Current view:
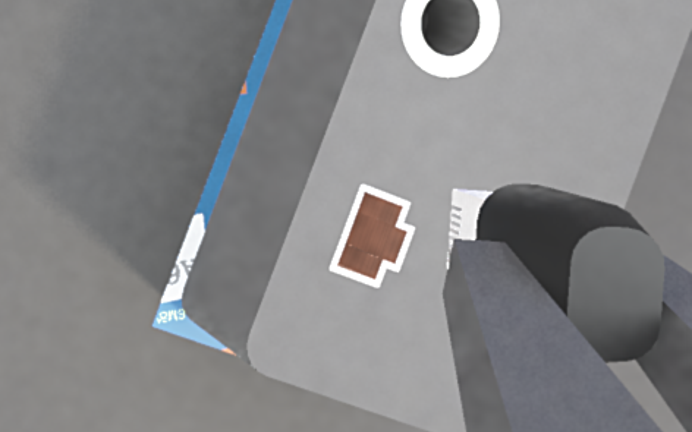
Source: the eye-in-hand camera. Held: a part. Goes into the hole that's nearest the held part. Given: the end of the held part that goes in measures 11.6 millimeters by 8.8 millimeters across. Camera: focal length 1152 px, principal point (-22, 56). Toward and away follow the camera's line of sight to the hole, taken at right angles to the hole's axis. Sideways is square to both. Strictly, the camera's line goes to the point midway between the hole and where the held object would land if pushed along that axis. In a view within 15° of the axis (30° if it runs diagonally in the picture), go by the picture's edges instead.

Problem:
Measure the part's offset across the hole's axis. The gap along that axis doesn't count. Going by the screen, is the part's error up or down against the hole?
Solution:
The error is up on the screen.

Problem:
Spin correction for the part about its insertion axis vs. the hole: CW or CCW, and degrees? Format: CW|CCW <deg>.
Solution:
CW 17

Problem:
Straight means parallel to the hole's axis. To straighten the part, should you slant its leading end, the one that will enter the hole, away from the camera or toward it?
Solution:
toward

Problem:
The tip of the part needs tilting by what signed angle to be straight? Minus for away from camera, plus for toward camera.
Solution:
+15°

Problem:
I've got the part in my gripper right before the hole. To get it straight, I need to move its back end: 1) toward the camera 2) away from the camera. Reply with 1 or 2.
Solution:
2
